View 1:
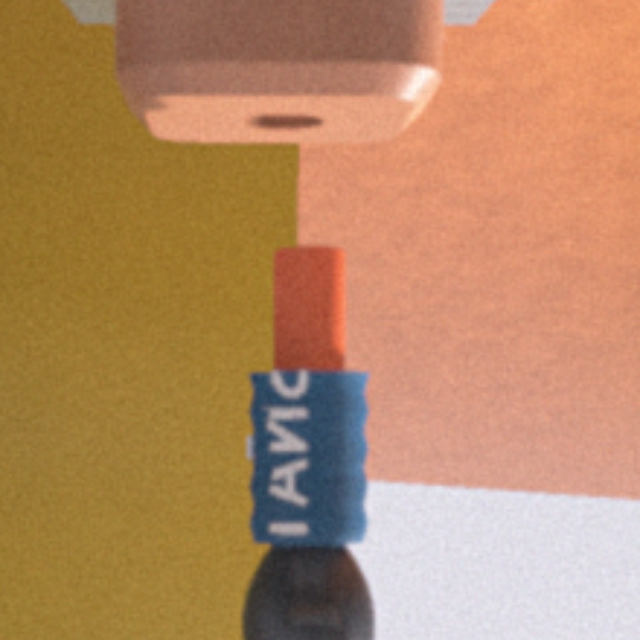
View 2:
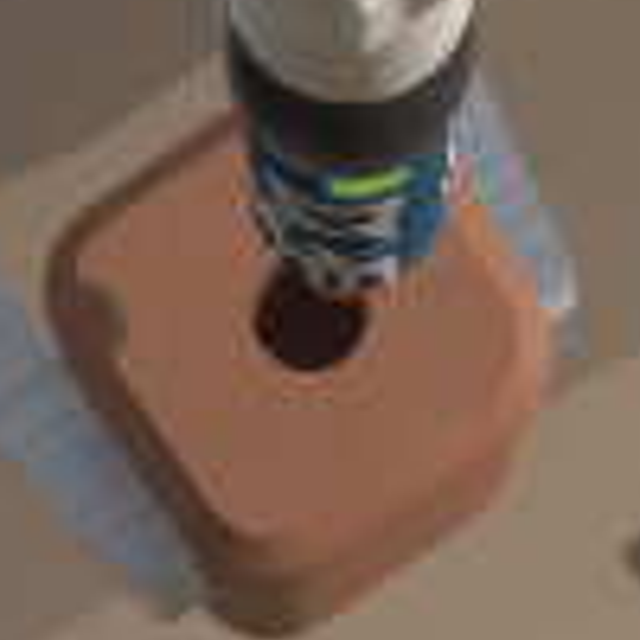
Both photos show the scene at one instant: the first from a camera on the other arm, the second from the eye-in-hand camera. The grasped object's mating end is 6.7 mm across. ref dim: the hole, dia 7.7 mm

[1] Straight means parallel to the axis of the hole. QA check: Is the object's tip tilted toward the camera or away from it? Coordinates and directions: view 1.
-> The tip is tilted 2° away from the camera.

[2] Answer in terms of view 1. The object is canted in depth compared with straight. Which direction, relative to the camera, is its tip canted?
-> Away from the camera

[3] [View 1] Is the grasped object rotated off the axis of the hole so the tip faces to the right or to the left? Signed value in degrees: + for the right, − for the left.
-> -1
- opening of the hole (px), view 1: (283, 122)
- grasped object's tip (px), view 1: (309, 250)
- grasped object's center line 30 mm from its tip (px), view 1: (308, 569)
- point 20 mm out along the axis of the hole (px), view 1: (280, 342)
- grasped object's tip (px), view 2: (347, 248)
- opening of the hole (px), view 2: (309, 312)
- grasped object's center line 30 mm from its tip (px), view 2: (348, 78)
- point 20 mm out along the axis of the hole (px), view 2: (311, 233)
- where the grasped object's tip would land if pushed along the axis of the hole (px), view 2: (344, 293)
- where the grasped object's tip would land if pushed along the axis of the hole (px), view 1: (311, 122)
